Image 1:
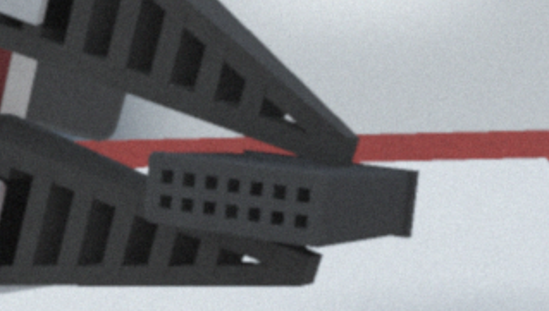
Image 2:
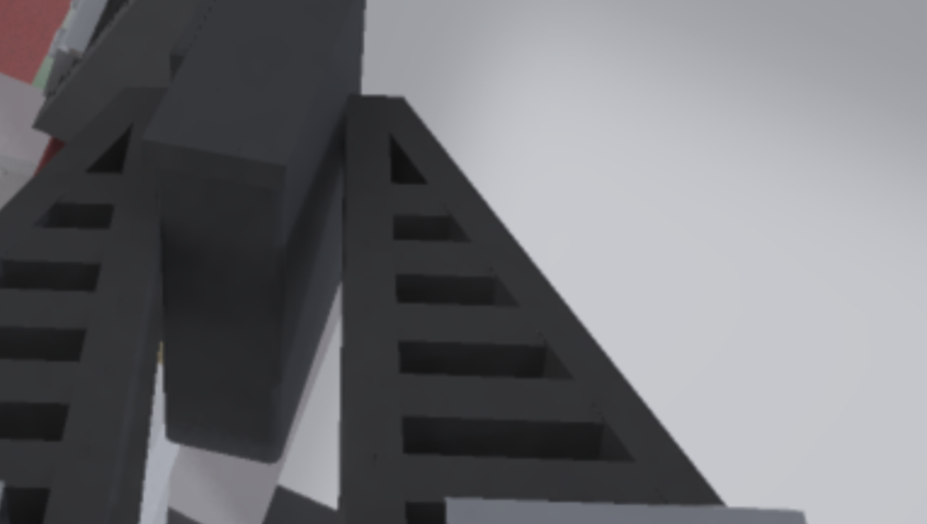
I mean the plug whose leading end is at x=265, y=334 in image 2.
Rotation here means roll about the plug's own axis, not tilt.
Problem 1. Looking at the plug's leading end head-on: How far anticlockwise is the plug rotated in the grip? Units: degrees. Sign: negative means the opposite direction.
13
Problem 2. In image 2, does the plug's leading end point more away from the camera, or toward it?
Away
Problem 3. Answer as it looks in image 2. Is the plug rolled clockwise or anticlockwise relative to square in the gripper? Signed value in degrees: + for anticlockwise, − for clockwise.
-13
